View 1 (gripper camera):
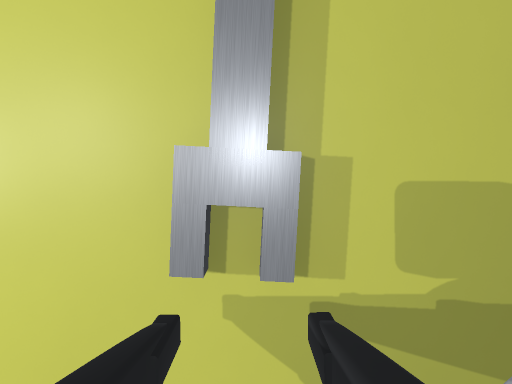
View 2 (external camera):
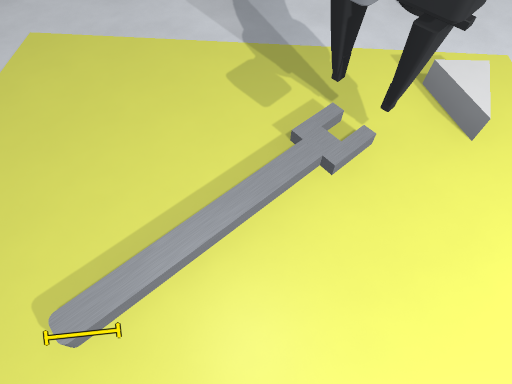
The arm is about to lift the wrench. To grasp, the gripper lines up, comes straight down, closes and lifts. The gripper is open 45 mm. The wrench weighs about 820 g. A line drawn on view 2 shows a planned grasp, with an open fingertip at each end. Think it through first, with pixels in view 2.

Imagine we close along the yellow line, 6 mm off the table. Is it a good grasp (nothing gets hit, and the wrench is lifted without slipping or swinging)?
Open fingertips: (46, 337) and (118, 330)
Way in: clear.
The fingers overlap it by 8 mm from their tips.
They meet a corner or a slope.
That's too steep for friction to hold.
Answer: No.
